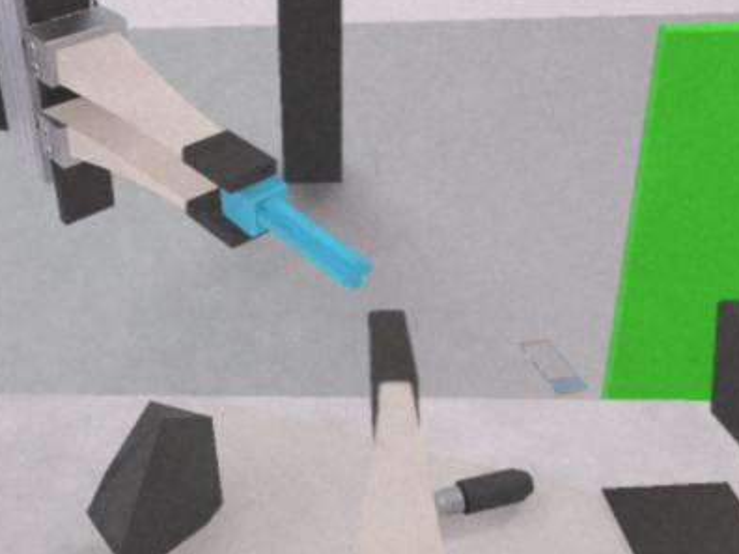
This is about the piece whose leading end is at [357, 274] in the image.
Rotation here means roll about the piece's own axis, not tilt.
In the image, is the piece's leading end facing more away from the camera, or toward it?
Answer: Toward
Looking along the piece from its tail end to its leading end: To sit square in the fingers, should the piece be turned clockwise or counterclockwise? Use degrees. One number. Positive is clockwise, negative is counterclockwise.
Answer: -3.4
